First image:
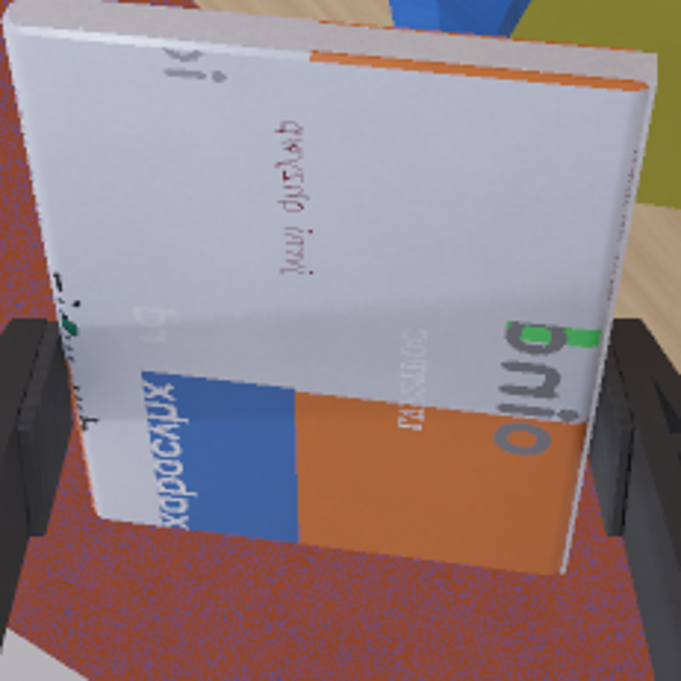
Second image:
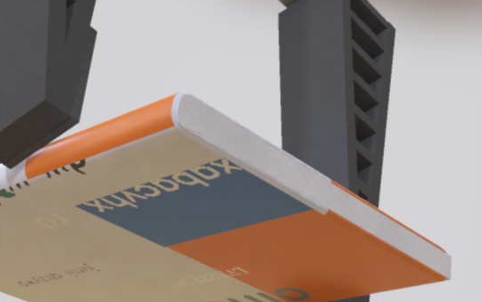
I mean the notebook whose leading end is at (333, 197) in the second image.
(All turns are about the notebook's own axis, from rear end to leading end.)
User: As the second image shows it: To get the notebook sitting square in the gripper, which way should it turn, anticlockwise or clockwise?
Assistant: clockwise

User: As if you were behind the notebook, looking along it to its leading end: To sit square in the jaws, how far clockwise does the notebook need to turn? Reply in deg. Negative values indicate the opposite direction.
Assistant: -8.2

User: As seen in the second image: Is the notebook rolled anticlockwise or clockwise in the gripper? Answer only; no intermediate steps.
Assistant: anticlockwise

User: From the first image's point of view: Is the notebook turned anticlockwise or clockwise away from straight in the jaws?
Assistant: clockwise
